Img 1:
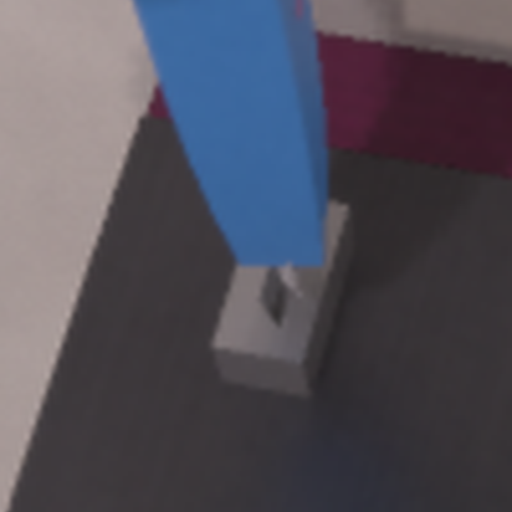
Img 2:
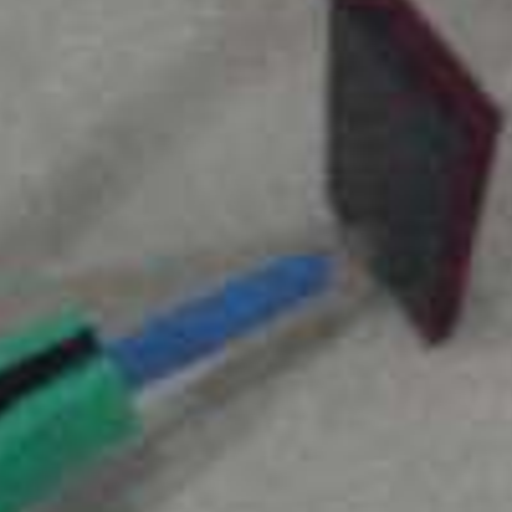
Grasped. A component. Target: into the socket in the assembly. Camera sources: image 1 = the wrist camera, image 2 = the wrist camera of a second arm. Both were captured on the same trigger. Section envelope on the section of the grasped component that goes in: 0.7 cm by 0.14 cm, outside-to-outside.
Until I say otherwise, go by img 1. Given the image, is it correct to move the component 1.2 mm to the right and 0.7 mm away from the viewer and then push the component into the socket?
Not yet. That move goes the wrong way. Roll the component 12° clockwise, as seen from its tail end. Shift the component 1.2 mm to the left and 0.7 mm away from the viewer. Then slide it straight in.
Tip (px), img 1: (293, 255)
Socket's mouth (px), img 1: (280, 274)
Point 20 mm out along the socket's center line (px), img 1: (247, 131)
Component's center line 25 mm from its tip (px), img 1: (246, 69)
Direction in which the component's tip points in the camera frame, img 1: [0.01, 0.35, 0.94]
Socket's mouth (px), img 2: (358, 254)
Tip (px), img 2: (342, 256)
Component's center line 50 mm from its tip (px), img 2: (147, 355)
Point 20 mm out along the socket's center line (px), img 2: (283, 292)
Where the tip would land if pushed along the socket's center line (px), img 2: (355, 249)
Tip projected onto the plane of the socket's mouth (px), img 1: (298, 278)
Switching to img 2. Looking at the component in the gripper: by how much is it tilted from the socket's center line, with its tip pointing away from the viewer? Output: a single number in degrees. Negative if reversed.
1
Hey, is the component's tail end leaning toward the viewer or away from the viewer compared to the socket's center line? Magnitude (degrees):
Toward, 1°
